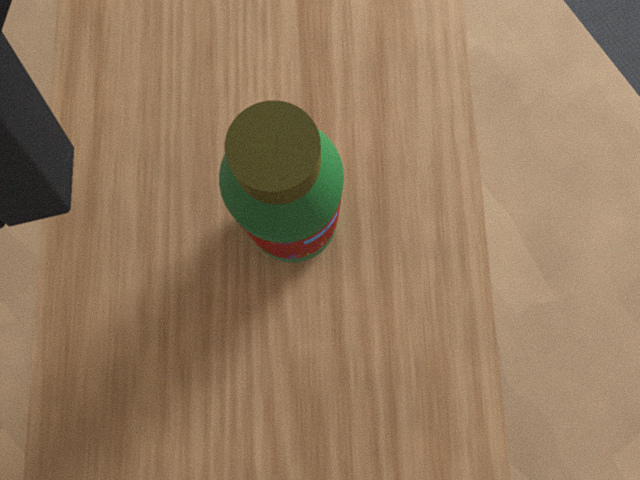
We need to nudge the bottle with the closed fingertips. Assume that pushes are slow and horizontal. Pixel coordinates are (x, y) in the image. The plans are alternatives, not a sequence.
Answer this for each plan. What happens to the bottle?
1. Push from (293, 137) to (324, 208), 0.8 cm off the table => It slides along, and stays upright.
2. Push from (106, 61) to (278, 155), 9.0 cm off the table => It starts to tip over.
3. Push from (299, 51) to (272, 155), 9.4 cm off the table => It starts to tip over.
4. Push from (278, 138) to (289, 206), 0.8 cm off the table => It slides along, and stays upright.
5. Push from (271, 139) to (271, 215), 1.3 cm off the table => It slides along, and stays upright.
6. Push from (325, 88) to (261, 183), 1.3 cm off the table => It slides along, and stays upright.
